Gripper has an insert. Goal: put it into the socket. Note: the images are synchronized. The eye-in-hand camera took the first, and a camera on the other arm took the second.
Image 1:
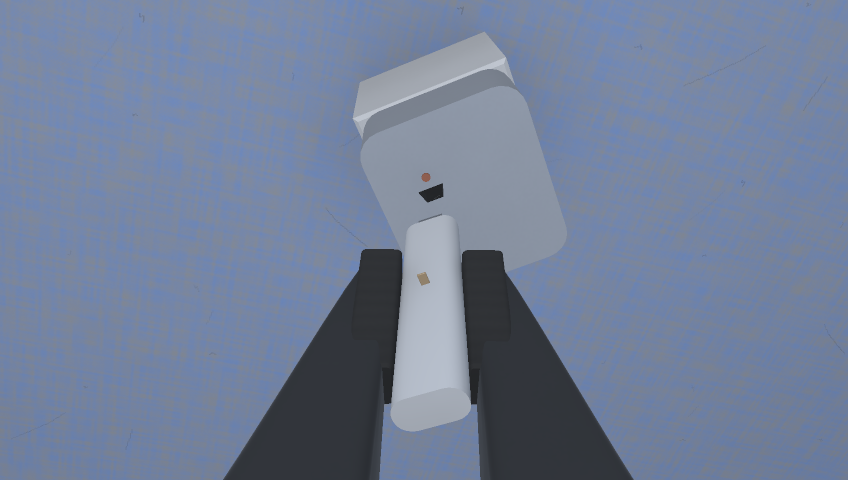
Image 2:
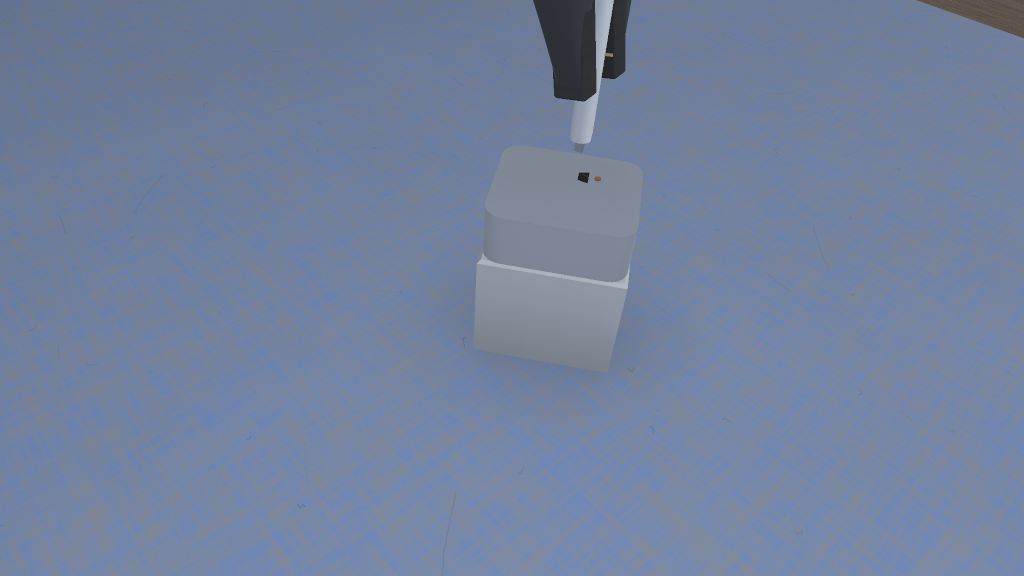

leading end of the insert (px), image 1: [432, 222]
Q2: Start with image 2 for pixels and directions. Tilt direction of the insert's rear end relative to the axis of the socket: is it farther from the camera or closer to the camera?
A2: farther
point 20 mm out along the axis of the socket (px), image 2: [592, 118]
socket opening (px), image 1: [433, 193]
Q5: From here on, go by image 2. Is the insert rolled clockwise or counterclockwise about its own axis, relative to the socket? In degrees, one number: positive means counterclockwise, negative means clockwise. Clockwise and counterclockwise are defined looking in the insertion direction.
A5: -1
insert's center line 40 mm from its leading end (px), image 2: [599, 12]
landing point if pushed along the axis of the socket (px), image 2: [575, 172]
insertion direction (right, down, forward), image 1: [-0.07, -0.45, 0.89]
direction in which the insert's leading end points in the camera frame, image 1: [0.00, -0.48, 0.88]
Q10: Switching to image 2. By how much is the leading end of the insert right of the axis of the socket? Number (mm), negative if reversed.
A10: -2.6
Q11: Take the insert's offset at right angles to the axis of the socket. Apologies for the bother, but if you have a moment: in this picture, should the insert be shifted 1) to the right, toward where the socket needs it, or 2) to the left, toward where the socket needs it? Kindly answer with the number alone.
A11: 1
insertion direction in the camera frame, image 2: [-0.06, 0.72, 0.69]
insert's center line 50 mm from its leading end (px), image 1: [430, 377]
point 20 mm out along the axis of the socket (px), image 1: [438, 232]
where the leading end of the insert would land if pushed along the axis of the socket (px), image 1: [430, 206]
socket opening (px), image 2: [583, 177]
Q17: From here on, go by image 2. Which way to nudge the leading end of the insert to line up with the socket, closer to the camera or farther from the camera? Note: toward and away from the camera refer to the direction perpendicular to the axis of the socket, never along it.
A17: closer
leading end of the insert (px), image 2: [579, 148]
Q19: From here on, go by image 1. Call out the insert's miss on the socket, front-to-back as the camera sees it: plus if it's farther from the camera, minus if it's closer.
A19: +2.9 mm
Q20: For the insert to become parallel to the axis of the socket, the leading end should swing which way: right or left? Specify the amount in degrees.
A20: left, 4 deg
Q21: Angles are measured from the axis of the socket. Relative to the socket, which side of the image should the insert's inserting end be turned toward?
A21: Left
